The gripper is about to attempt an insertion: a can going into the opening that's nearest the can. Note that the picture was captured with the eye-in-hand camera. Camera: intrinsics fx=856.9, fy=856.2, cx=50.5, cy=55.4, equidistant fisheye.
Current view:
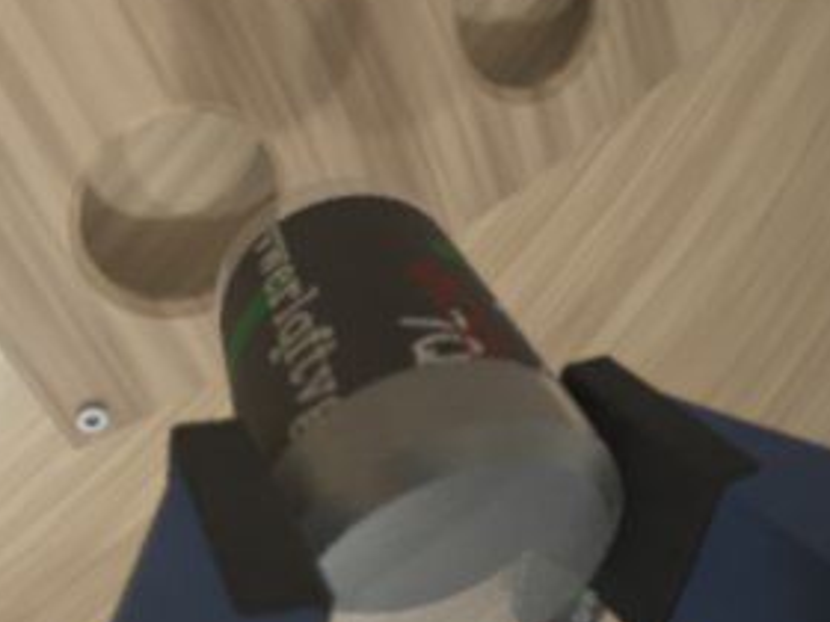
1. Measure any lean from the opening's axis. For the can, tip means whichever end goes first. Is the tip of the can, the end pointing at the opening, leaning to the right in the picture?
Yes

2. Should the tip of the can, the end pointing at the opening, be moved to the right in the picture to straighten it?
No

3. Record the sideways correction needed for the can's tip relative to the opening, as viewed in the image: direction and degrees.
Left, 11.9°

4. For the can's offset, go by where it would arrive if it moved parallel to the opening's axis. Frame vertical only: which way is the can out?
Toward the top

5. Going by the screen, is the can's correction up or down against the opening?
The correction is down on the screen.

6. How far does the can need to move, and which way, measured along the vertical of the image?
4 mm toward the bottom

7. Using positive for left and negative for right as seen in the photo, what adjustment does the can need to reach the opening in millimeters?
+9 mm

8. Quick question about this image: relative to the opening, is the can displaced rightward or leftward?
It's displaced rightward.

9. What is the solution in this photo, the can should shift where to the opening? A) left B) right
A
